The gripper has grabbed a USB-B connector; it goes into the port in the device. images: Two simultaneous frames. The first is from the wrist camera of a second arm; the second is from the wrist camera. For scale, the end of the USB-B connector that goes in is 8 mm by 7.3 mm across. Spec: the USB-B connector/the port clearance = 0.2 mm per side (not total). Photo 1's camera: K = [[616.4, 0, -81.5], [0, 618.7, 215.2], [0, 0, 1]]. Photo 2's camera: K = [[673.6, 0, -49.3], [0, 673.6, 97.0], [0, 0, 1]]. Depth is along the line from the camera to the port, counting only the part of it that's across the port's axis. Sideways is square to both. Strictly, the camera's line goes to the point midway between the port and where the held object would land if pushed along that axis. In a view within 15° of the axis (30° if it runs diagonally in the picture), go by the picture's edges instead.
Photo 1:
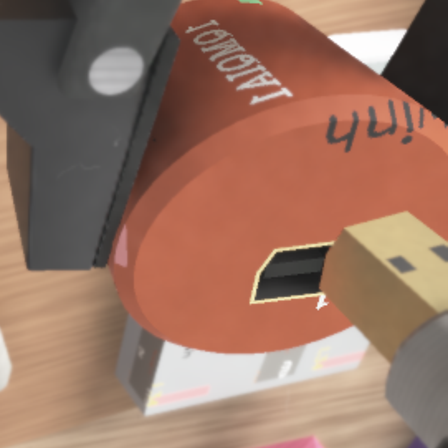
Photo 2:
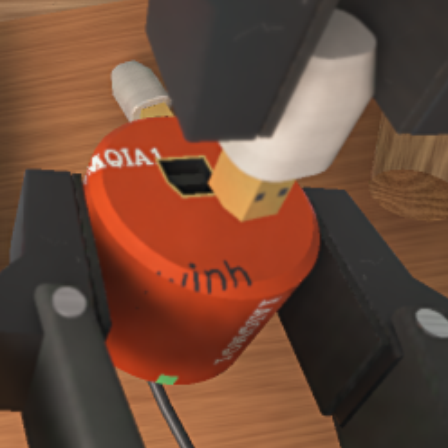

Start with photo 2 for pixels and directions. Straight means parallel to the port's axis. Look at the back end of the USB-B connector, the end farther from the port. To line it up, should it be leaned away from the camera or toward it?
Away
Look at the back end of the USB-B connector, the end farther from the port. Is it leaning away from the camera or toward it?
Toward it
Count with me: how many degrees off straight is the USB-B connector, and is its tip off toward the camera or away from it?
5 degrees, away from the camera.
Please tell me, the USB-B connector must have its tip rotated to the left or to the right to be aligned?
To the left.
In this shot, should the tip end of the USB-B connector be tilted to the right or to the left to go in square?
It should be tilted to the left.
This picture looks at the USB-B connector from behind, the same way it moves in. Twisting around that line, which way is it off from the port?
Counterclockwise.
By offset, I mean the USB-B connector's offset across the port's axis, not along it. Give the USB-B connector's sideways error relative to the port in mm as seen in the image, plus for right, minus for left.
+9 mm
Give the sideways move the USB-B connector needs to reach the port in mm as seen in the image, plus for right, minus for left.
-9 mm
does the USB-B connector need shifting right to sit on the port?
no
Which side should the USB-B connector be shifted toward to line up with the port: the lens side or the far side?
the far side
